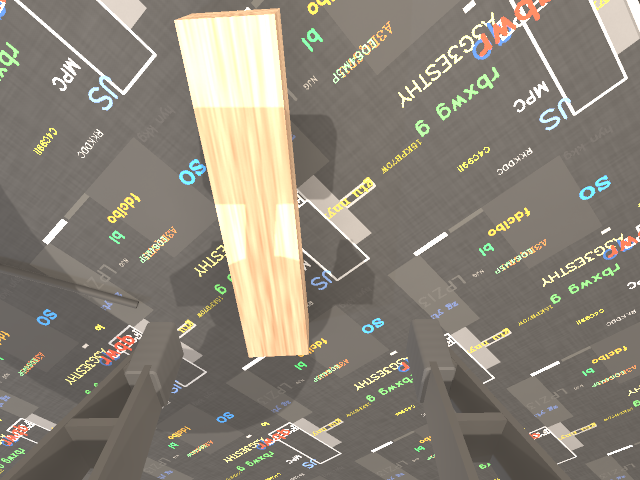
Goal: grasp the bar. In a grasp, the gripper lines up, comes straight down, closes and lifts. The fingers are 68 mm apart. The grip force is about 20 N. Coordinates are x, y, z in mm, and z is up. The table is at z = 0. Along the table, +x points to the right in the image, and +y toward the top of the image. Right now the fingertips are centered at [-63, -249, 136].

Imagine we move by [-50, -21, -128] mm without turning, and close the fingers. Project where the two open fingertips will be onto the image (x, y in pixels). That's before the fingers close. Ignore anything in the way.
[161, 200] and [277, 199]

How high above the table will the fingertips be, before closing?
8 mm

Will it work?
No.

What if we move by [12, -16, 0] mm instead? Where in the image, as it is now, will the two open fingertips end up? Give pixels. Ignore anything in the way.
[226, 371] and [437, 369]

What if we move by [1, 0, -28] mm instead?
[204, 278] and [395, 276]

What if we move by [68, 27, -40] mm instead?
[394, 194] and [590, 192]

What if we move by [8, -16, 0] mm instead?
[215, 373] and [428, 370]
